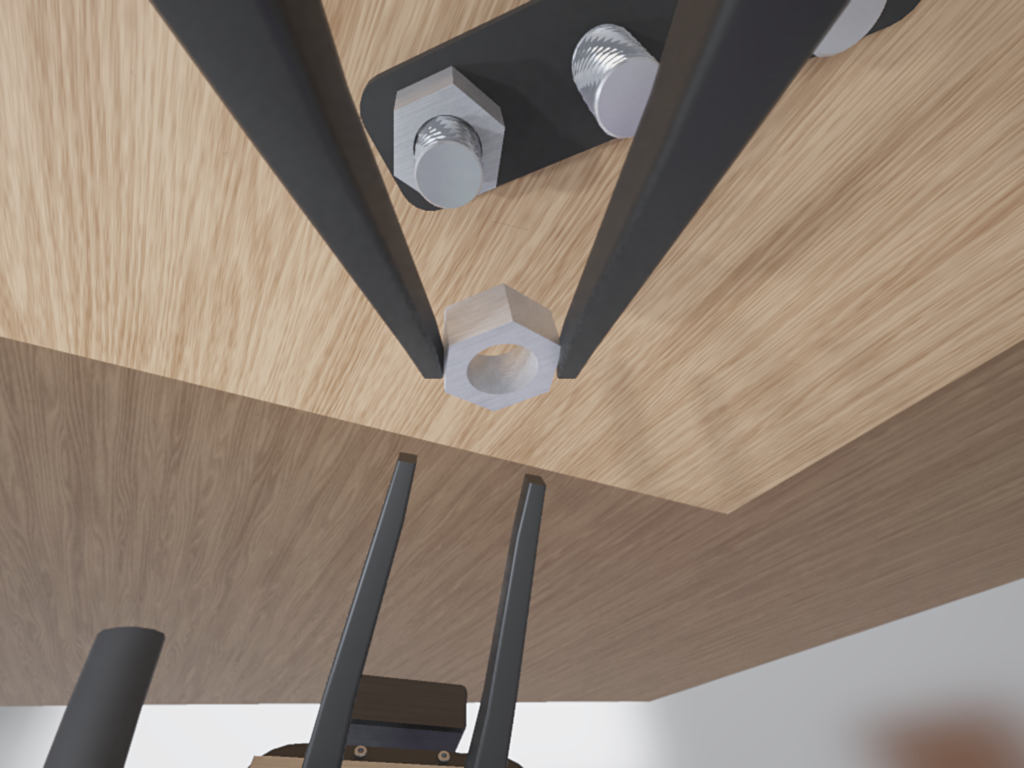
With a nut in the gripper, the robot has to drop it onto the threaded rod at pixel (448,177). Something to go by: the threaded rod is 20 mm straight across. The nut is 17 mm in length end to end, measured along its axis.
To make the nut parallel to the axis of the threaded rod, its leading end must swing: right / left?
Right
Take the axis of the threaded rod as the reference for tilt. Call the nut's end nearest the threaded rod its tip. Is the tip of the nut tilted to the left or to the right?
The tip is tilted to the left.
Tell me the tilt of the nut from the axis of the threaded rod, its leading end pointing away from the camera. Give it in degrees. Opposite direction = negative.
-0.2
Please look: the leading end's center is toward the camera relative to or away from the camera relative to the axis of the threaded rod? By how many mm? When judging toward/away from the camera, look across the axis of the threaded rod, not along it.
Away, 39.6 mm
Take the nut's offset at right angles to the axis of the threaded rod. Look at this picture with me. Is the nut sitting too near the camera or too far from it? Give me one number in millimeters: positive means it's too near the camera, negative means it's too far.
-39.6 mm
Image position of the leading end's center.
(494, 331)
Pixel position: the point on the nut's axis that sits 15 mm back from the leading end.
(501, 365)
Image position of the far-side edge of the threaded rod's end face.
(452, 207)
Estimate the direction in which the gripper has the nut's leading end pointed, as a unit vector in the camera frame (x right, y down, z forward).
[-0.16, -0.73, 0.66]
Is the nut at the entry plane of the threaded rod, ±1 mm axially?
No
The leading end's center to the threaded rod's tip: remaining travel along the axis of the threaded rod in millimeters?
21.2 mm
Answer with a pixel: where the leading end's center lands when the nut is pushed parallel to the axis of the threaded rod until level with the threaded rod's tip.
(490, 290)
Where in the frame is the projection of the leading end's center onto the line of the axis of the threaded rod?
(450, 215)
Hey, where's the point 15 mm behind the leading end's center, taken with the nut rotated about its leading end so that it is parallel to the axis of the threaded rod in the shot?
(498, 365)
